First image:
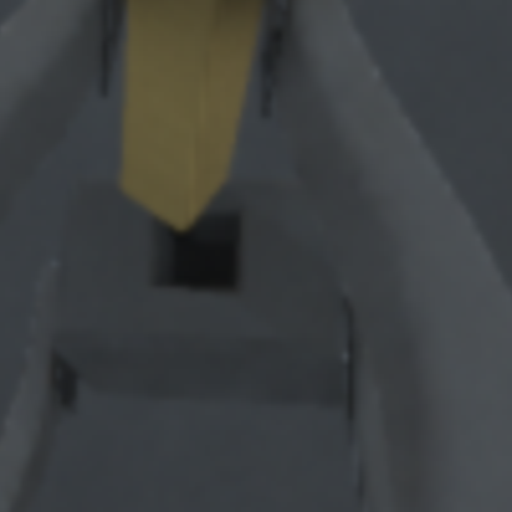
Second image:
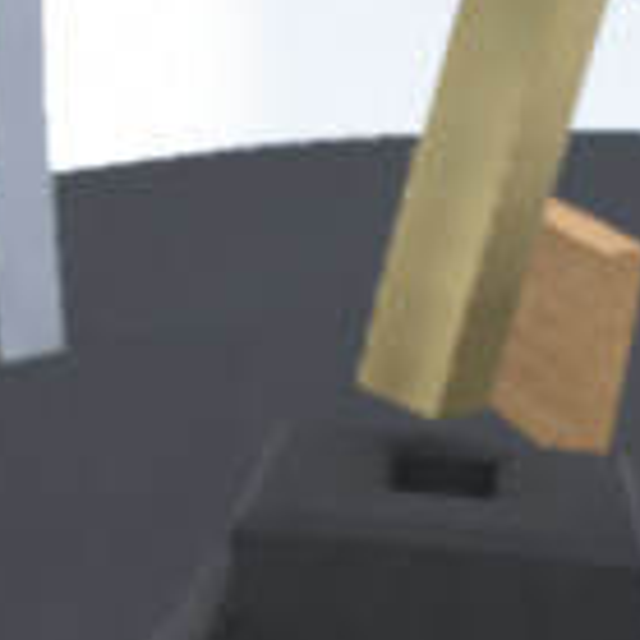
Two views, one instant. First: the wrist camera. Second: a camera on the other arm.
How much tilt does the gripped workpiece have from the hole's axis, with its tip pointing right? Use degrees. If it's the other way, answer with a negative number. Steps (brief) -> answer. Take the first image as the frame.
Tip at [174, 182]
50 mm back along its center line: [191, 41]
If it were straight, that would be at [132, 61]
The difference has a component of 62.5 px right
At about 6.54 px/mm, that's 62.5 / 6.54 = 9.6 mm
Its tail end leans asin(9.6 / 50) = 11° that way, so its tip points left
So: -11
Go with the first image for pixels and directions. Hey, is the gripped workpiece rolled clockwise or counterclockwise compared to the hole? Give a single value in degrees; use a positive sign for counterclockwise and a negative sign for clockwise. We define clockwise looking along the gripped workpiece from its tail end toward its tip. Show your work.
Across its tip, its midline runs from [142, 160] to [206, 203]
Matched to the hole, that would run from [134, 178] to [213, 185]
So it's rolled about 31° clockwise
So: -31
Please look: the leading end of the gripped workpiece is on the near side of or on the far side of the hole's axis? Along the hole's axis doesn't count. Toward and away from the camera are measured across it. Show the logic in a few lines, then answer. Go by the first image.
The first image: tip at [174, 182], hole at [197, 247]
The second image: tip at [422, 396], hole at [445, 469]
Let g be the gap along the axis, d the offset away from the first image's camera, and s the offset to the right in the first image
s ≈ -0.2 mm
In the first image it looks 13.1 mm out along the axis: 0.34 g + 0.94 d = 13.1
In the second image it looks 10.6 mm out along the axis: 0.92 g + 0.37 d + 0.15 s = 10.6
Solving: g = 7.0 mm, d = 11.4 mm
So: Far side
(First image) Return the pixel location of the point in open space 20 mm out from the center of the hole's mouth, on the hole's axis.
[185, 211]
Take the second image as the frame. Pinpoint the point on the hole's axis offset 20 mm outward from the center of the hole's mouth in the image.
[458, 336]
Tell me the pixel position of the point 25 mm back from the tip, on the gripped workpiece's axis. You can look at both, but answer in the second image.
[466, 236]
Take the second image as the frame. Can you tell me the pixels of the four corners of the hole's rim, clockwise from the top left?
[395, 444], [499, 454], [500, 497], [386, 486]
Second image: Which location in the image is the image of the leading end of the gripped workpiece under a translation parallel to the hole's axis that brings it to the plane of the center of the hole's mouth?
[419, 439]
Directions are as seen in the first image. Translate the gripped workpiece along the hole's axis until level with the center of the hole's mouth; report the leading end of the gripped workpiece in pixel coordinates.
[178, 195]
